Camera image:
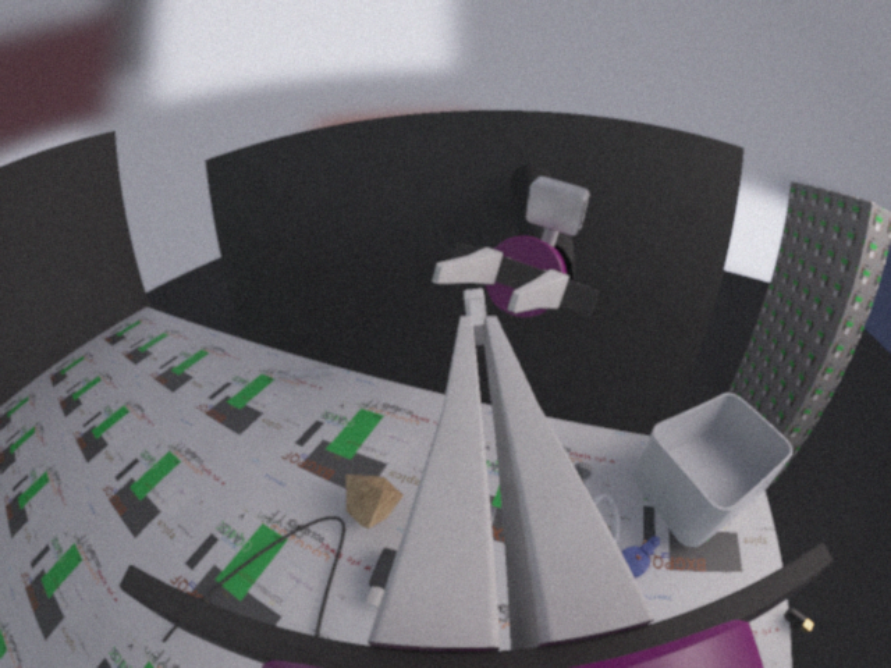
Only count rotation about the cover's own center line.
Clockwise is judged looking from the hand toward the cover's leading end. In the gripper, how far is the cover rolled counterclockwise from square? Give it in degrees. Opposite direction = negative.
7

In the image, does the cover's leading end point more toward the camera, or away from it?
Away
